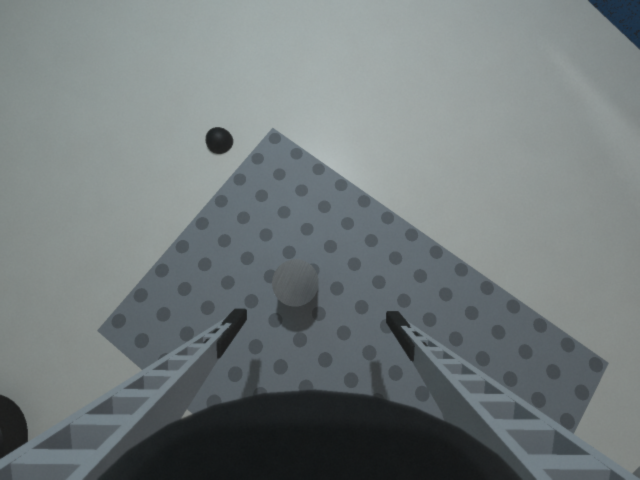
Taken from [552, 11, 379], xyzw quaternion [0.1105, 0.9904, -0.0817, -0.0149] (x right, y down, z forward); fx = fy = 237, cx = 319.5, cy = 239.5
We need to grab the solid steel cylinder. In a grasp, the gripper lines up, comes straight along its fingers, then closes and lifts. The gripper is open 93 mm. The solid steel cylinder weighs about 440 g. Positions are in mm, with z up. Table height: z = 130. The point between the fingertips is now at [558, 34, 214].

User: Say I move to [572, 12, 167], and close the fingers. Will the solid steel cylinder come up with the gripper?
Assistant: Yes.

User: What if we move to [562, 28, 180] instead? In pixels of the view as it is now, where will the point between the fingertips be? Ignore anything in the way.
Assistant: [309, 302]

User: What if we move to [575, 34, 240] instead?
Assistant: [285, 329]
